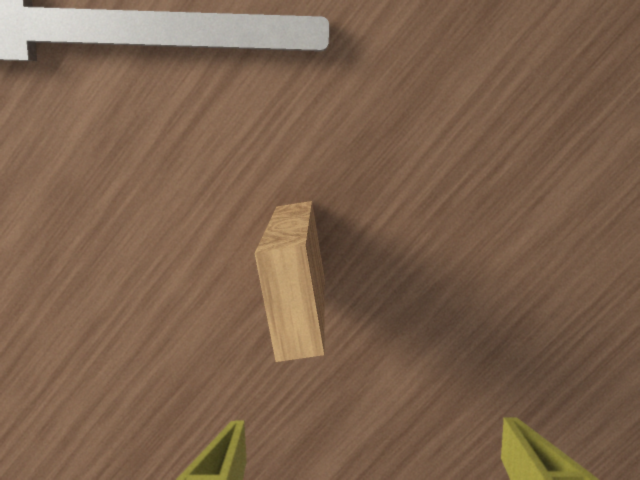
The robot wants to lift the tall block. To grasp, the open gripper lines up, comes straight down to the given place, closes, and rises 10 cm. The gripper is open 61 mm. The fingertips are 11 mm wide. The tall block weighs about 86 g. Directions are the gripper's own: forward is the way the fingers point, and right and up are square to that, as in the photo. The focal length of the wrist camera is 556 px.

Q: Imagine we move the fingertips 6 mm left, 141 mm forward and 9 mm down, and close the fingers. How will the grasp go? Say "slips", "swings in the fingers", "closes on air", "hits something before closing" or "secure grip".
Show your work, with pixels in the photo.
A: Open fingertips: (274, 286) and (399, 284)
Their height above the table: 97 mm
Way in: a finger hits the tall block at (264, 303).
Answer: hits something before closing
